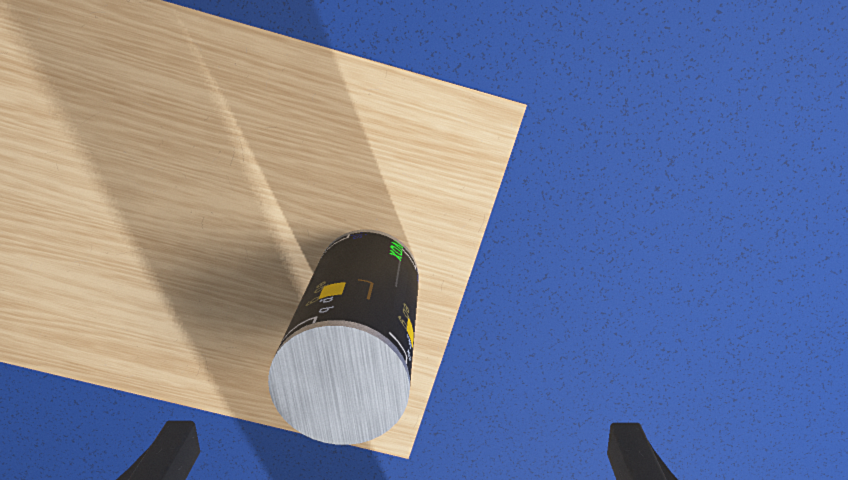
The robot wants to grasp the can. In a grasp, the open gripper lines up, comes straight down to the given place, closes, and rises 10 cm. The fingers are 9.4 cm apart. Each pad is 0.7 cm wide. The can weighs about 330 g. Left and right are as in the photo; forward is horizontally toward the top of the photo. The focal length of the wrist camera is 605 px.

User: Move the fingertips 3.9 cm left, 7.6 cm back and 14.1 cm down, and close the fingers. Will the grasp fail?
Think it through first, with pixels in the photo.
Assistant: Open fingertips: (248, 367) and (438, 367)
Their height above the table: 10.4 cm
Way in: clear.
The fingers overlap it by 1.8 cm from their tips.
Width at the pads: 6.5 cm
Once gripped, the pads press on it head-on.
Weight: about 330 g
Center of mass: (356, 322), 0.1 cm horizontally from the middle of where it's gripped
The pads can hold that.
Answer: No
